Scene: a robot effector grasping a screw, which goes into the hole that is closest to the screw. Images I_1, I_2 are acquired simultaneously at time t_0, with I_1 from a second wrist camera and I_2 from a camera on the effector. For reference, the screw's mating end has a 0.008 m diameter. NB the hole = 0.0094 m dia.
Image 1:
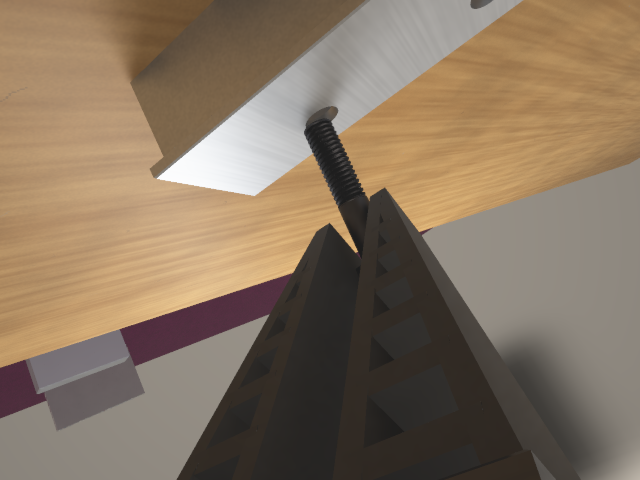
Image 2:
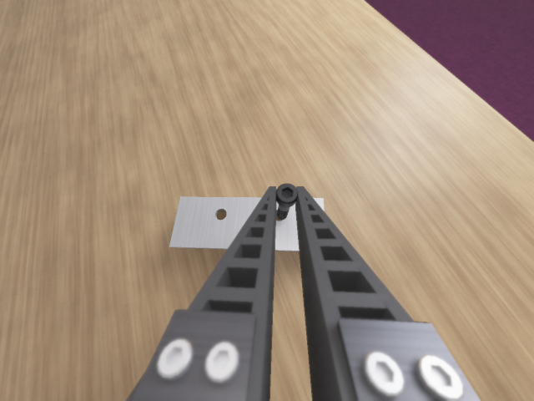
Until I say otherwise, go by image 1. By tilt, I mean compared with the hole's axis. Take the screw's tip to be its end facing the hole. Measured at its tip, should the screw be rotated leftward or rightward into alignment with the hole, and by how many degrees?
Leftward, 4°

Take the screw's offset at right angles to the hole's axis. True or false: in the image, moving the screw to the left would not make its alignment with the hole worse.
False
